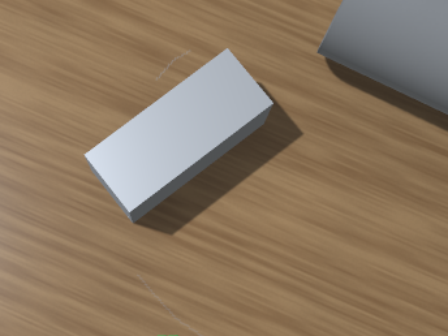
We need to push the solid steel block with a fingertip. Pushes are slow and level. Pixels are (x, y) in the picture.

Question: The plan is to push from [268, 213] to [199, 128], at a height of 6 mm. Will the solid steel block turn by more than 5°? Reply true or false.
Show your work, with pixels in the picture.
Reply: In the picture, it goes mostly up.
The center of mass is at [178, 138].
The push's line passes right of the center of mass.
Pushing up, right of the center of mass, turns it counterclockwise.
Answer: true
